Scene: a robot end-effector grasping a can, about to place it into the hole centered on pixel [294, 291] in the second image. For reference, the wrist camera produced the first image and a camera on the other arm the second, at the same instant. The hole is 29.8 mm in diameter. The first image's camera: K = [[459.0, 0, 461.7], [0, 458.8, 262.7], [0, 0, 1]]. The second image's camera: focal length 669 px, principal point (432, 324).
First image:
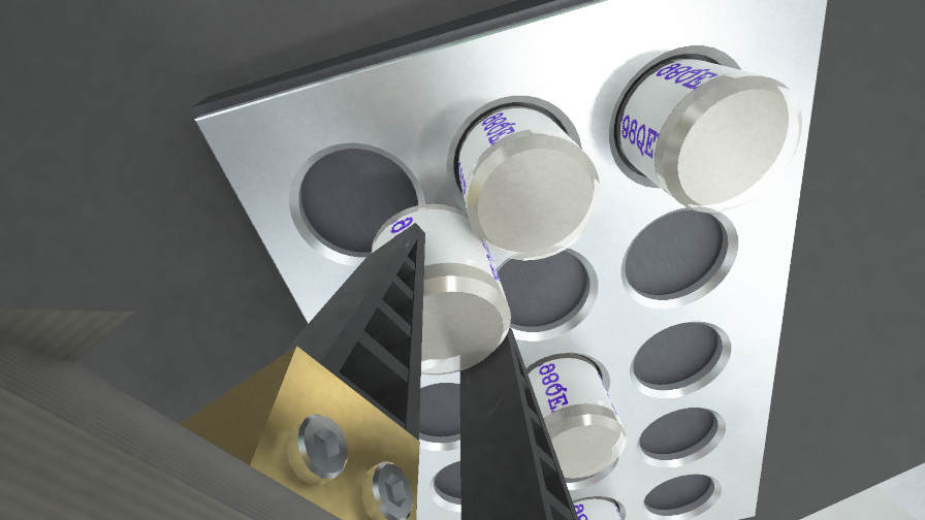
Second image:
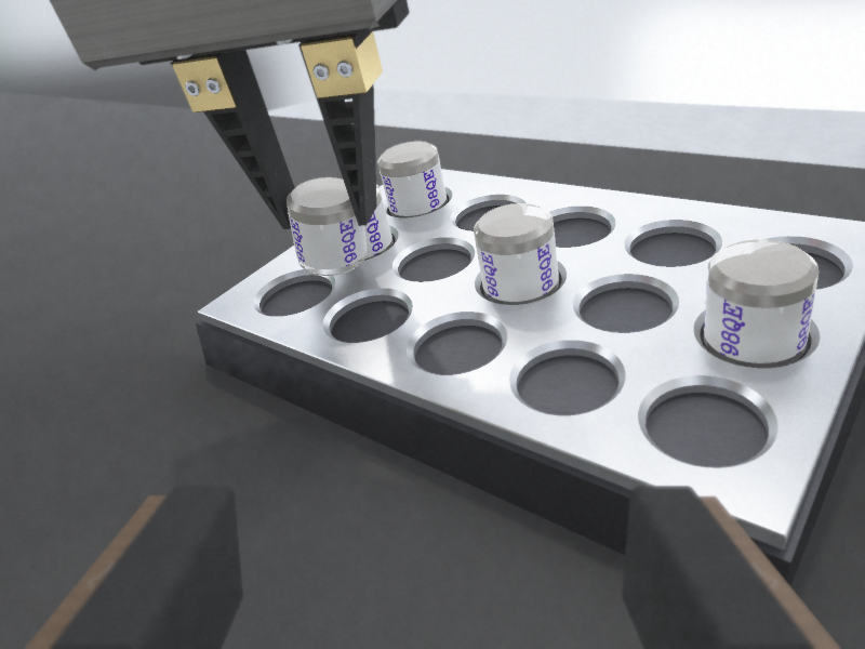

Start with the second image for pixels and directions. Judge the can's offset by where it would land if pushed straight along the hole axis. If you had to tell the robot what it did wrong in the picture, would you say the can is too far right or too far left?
I'd say it's too far right.
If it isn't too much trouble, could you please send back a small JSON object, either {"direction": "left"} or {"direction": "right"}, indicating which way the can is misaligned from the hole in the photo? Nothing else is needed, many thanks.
{"direction": "right"}
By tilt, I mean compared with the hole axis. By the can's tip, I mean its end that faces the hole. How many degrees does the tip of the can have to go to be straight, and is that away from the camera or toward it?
5.7°, toward the camera
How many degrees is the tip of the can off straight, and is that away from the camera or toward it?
5.7°, away from the camera
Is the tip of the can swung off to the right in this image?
No.
